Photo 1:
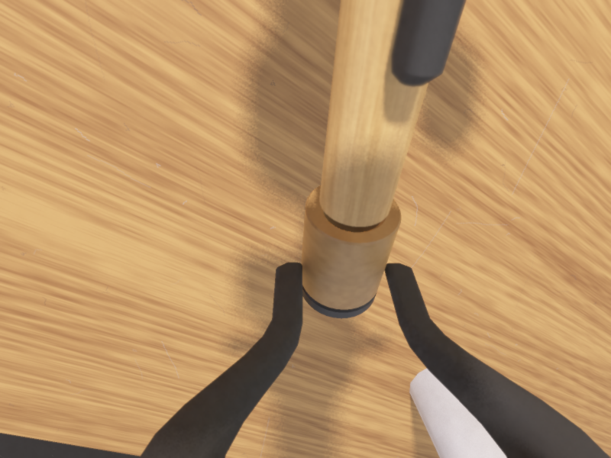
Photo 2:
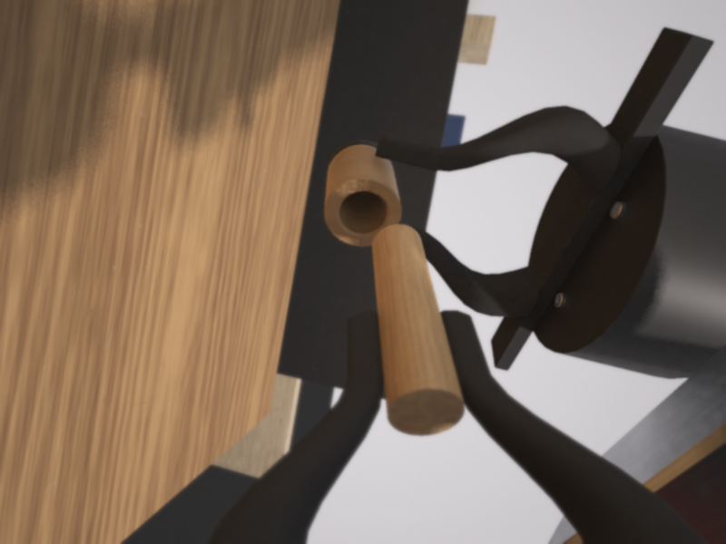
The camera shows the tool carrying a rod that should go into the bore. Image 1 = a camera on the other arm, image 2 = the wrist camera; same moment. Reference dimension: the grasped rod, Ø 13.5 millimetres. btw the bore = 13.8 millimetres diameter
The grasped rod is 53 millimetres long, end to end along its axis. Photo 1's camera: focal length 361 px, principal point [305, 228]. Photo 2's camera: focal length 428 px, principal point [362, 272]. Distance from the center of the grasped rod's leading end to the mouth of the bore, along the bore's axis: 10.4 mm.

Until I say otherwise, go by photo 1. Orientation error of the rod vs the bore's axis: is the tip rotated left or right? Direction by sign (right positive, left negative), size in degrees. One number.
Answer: 0.0
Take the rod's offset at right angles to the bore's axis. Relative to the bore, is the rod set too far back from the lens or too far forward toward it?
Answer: Too far forward toward the lens, 9.7 mm.
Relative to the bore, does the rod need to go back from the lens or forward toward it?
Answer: Back from the lens, 9.7 mm.
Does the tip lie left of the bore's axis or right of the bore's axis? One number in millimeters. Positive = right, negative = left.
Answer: 0.0
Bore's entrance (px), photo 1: [353, 208]
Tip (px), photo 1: [354, 201]
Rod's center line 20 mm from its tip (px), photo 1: [374, 102]
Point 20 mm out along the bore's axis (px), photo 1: [368, 130]
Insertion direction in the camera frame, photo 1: [-0.05, 0.69, 0.72]
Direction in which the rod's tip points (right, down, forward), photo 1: [-0.05, 0.69, 0.72]
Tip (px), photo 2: [396, 245]
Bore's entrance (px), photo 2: [363, 214]
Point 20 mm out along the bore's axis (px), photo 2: [365, 253]
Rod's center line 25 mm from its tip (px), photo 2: [407, 306]
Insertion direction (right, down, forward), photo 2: [-0.03, -0.60, 0.80]
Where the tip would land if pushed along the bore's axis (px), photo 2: [393, 226]
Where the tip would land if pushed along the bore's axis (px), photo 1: [347, 238]
